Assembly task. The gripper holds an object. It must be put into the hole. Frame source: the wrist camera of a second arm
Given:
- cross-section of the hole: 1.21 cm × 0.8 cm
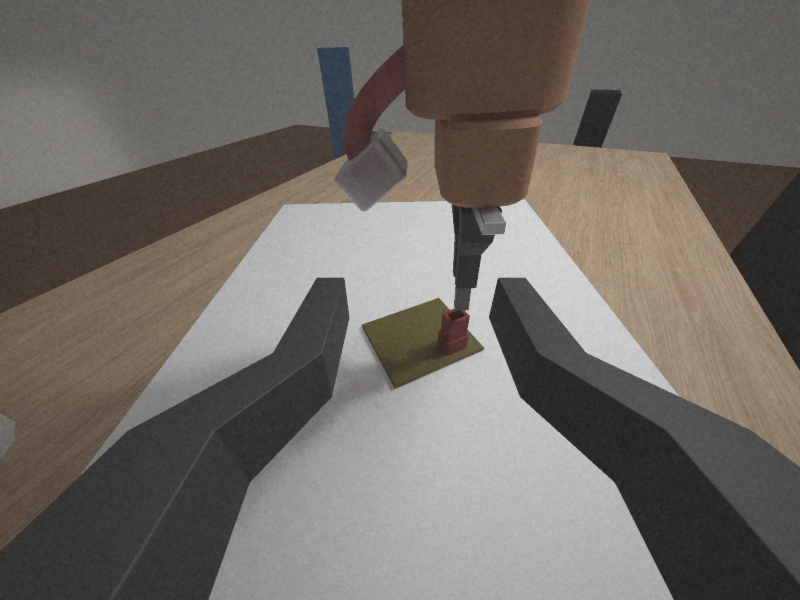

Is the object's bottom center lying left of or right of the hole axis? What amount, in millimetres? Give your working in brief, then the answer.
Bottom at [461, 307], hole at [456, 314]
Gap along the axis ≈ 11.3 mm
Pushed straight in, it lands at [459, 318]
Its miss has a component of 3.9 px right
Scale that way ≈ 1.25 px/mm
Offset = 3.9 / 1.25 = 3.1 mm
So: right, 3.1 mm
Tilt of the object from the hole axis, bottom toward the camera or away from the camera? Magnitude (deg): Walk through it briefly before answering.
If it were straight, the object would be seen about 48° from end-on
It's seen about 49° from end-on
Its top leans 49 - 48 = 1° away from the camera, so its bottom points toward the camera
So: toward, 1 deg
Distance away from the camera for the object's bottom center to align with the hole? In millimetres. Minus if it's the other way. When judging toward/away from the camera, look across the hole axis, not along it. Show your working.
Bottom at [461, 307], hole at [456, 314]
Gap along the axis ≈ 11.3 mm
Pushed straight in, it lands at [459, 318]
Its miss has a component of 3.1 px toward the camera
Scale that way ≈ 0.85 px/mm
Offset = 3.1 / 0.85 = 3.6 mm
So: 3.6
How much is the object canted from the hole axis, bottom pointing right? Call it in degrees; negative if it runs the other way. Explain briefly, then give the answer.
Bottom at [461, 307]
10 mm back along its center line: [462, 298]
If it were straight, that would be at [462, 298]
The difference has a component of 0.5 px left
At about 1.34 px/mm, that's 0.5 / 1.34 = 0.4 mm
Its top leans asin(0.4 / 10) = 2° that way, so its bottom points right
So: 2
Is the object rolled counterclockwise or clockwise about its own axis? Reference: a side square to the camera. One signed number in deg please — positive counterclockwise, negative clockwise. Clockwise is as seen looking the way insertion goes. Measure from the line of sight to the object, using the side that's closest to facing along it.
11
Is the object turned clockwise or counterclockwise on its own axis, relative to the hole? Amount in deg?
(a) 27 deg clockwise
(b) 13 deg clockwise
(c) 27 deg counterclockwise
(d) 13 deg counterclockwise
a
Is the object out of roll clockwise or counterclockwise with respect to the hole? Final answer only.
clockwise
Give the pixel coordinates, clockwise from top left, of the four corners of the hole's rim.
[447, 313], [459, 309], [465, 315], [452, 320]
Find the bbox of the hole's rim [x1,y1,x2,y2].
[447, 309, 465, 320]
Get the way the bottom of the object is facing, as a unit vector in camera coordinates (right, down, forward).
[0.06, 0.77, 0.64]
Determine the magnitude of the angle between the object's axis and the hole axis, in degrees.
3 deg
